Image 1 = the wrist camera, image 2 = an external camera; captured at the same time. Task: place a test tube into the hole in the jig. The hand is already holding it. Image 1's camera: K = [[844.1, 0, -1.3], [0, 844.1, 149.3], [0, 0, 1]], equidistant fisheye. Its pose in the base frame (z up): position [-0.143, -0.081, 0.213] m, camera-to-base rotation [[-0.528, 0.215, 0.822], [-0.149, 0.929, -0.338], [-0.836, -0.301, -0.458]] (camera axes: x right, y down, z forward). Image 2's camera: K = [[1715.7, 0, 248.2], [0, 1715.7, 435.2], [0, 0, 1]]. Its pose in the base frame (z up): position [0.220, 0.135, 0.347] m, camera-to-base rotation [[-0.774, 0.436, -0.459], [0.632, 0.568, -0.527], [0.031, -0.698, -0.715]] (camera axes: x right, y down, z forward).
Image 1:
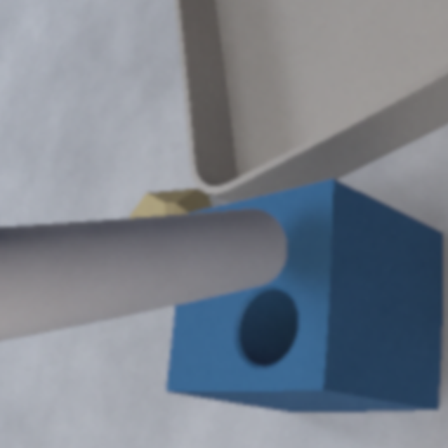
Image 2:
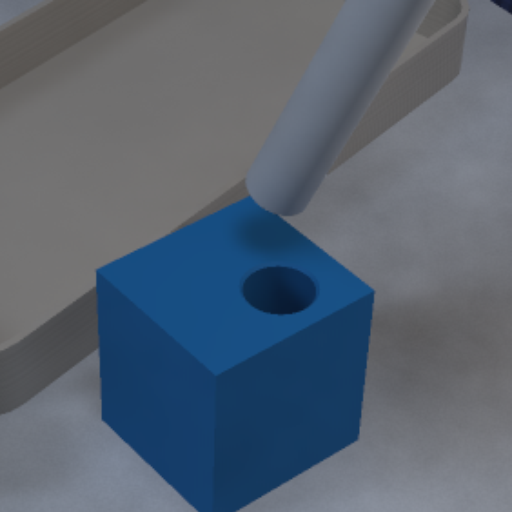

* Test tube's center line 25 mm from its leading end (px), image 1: (194, 256)
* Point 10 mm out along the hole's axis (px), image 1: (238, 319)
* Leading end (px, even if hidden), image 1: (254, 247)
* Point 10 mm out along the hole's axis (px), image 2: (281, 257)
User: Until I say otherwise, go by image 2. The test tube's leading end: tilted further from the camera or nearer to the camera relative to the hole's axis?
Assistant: Further
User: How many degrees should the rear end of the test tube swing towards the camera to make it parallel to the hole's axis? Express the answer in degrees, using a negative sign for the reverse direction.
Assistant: -7
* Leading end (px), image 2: (275, 191)
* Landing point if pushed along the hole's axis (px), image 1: (301, 263)
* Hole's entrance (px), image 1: (265, 326)
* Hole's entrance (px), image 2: (279, 287)
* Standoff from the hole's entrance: 17.3 mm
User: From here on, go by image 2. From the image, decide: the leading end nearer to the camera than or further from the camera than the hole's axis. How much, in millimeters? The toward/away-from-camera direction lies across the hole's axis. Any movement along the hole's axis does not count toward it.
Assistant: 17.6 mm further
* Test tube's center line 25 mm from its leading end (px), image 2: (314, 126)
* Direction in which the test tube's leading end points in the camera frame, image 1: [0.73, 0.02, 0.69]
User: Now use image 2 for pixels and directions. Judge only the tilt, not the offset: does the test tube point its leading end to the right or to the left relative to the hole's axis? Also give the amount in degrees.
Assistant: 21° left
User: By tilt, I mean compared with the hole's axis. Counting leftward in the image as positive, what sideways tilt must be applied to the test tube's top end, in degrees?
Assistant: 21°
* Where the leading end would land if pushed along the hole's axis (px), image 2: (272, 243)
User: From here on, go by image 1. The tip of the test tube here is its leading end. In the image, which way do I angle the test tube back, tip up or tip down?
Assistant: Tip down
